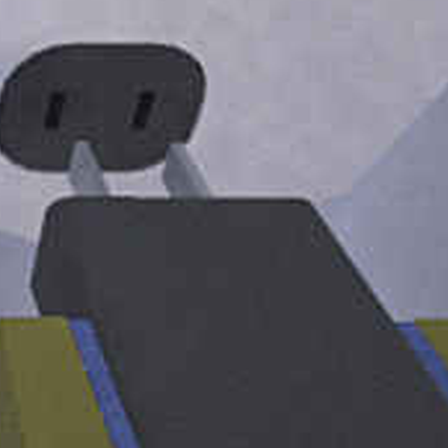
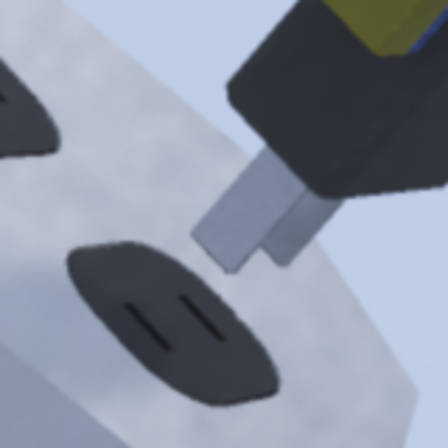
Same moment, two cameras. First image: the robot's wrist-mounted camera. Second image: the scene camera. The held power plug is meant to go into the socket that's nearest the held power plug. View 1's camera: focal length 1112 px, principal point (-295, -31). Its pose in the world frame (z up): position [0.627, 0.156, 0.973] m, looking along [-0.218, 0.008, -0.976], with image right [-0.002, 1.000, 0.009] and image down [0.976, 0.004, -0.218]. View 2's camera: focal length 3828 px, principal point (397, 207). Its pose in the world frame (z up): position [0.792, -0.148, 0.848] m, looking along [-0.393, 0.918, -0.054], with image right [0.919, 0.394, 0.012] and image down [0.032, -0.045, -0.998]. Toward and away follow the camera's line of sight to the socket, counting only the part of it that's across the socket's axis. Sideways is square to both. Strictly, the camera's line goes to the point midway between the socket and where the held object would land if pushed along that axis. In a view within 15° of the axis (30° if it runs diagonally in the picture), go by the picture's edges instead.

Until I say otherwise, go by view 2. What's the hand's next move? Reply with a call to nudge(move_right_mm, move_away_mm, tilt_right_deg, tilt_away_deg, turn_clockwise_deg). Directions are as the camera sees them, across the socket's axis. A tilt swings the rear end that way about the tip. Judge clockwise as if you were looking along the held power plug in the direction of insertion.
nudge(0.0, 0.0, 0, 0, 0)

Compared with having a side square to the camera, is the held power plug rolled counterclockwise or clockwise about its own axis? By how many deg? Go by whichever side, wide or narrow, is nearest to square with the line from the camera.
17 degrees clockwise

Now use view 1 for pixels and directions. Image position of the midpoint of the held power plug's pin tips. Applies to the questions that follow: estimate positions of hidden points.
(123, 158)

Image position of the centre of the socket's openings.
(99, 110)

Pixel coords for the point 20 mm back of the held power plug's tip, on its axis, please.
(178, 267)

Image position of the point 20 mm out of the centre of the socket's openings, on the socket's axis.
(147, 207)

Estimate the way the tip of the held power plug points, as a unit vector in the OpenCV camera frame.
[0.00, -0.50, 0.86]

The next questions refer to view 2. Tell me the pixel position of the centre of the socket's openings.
(175, 322)

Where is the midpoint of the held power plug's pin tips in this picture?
(237, 251)

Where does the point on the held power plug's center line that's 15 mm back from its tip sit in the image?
(327, 149)

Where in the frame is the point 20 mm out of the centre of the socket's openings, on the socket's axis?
(294, 187)

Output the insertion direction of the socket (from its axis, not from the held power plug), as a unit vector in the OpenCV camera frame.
[-0.63, 0.71, 0.31]

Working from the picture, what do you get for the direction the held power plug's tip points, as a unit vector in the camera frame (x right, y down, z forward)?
[-0.63, 0.71, 0.31]

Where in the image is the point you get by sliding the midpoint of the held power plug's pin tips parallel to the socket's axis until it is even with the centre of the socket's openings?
(175, 322)

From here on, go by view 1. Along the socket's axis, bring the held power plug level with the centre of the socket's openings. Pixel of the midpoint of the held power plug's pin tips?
(99, 110)
